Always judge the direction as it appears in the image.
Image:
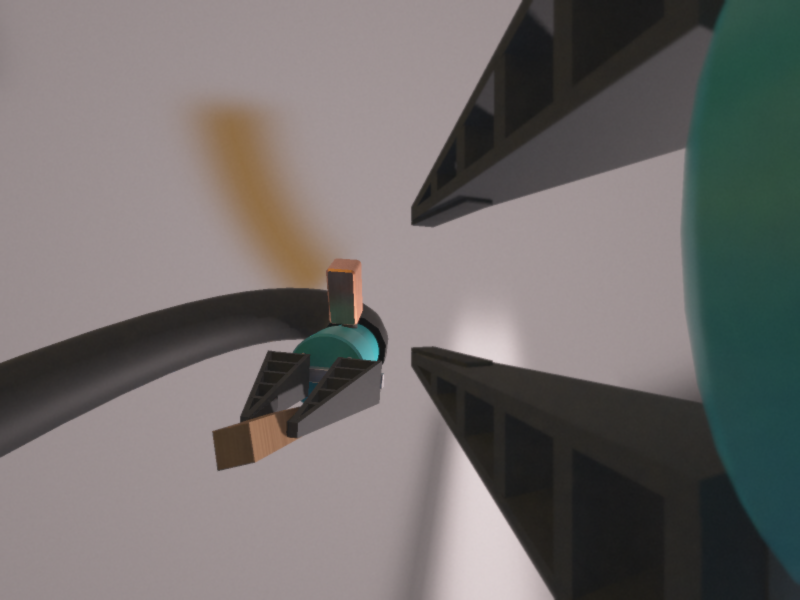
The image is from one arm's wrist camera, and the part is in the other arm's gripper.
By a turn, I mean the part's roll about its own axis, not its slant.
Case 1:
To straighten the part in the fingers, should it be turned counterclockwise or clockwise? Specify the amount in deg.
18.4° clockwise
